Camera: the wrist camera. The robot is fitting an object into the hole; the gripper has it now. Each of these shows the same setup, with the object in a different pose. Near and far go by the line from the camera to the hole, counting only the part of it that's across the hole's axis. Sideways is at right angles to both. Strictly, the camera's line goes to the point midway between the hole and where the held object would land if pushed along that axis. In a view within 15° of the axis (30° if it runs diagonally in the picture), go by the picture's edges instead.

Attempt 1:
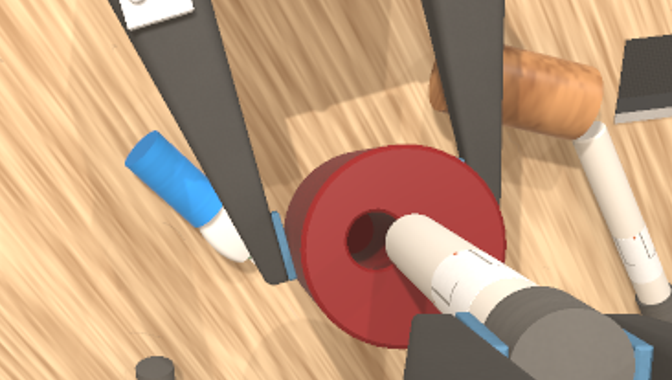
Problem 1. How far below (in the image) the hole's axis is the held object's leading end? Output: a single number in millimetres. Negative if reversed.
-0.4
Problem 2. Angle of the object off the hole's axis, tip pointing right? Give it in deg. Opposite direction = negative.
1
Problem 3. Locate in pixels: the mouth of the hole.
(376, 240)

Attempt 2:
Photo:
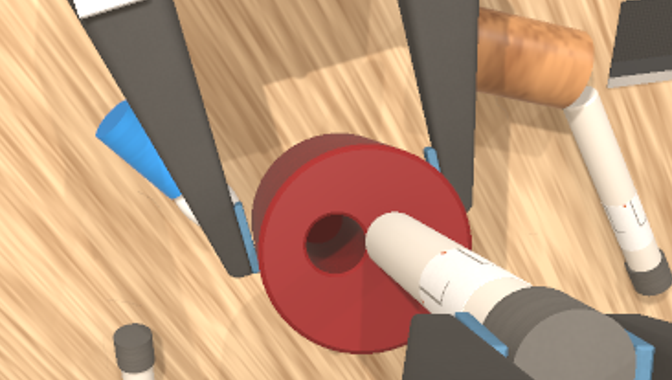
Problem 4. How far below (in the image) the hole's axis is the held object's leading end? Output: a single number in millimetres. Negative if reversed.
-1.3
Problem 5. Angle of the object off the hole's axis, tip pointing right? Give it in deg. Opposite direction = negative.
-3
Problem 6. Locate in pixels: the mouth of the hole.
(336, 244)

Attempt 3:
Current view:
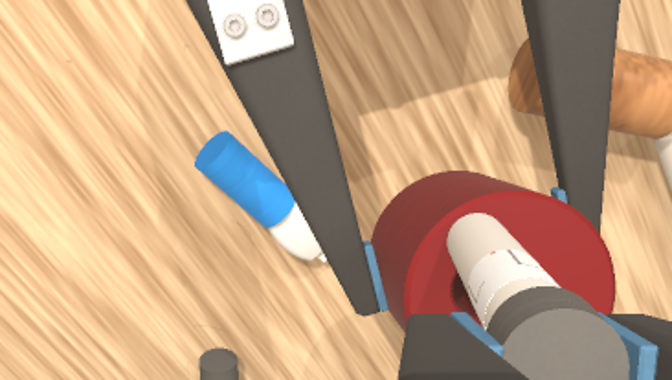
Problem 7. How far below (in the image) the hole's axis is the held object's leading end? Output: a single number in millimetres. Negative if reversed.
-11.9
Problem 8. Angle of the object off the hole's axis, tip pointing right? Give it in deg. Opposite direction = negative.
9
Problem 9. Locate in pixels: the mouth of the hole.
(482, 289)

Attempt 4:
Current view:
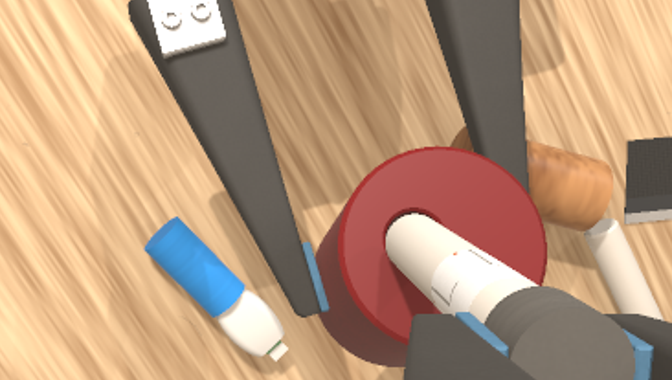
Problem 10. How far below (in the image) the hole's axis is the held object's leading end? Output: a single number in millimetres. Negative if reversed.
1.5
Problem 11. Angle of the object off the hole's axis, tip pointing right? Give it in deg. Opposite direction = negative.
1
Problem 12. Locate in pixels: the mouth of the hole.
(415, 239)

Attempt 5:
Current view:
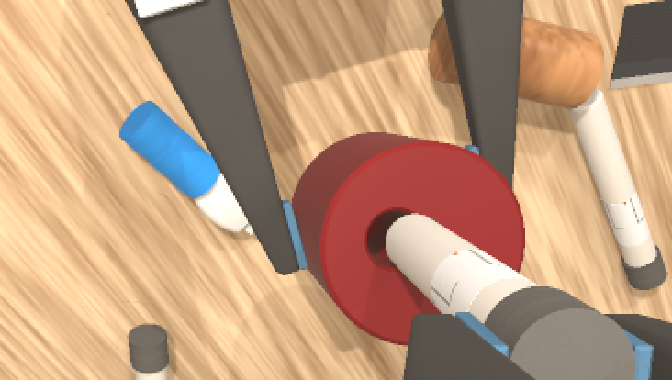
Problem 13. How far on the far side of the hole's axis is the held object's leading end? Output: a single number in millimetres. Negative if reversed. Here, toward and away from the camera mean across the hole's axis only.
1.7
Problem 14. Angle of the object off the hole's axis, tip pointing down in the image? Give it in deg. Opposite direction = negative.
-2
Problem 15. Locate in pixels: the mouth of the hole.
(396, 239)

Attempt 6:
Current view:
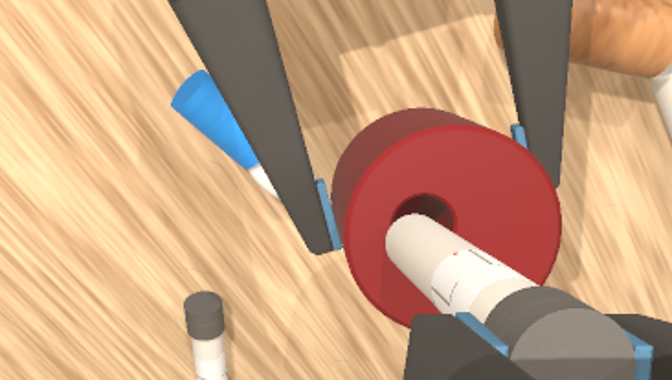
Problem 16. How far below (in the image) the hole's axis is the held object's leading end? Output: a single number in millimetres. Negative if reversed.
3.5
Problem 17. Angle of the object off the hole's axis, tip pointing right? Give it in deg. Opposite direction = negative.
-3
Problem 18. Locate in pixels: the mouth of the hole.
(423, 226)

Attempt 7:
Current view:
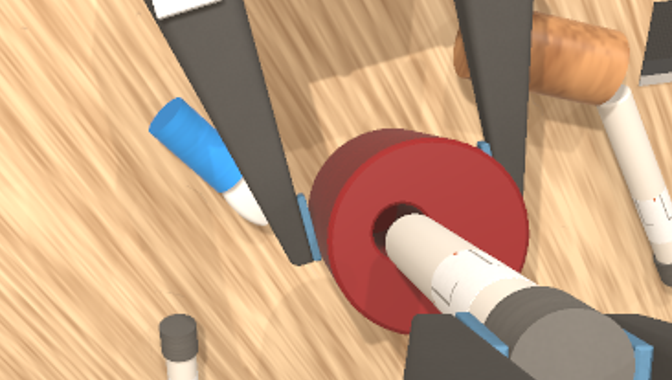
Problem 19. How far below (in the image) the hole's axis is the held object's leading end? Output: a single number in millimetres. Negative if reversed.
0.0
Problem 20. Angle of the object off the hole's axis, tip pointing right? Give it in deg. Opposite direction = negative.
0
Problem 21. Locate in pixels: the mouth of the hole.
(401, 232)

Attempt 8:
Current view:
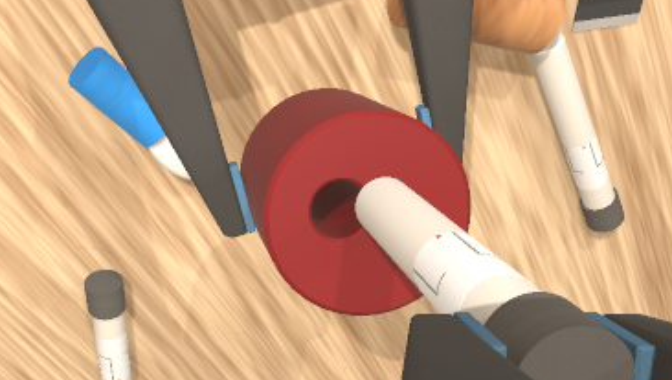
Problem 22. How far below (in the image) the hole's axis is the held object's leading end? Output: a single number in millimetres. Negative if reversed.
-2.4
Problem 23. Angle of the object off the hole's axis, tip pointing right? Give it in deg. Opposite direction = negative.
0
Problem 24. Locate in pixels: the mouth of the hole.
(341, 210)
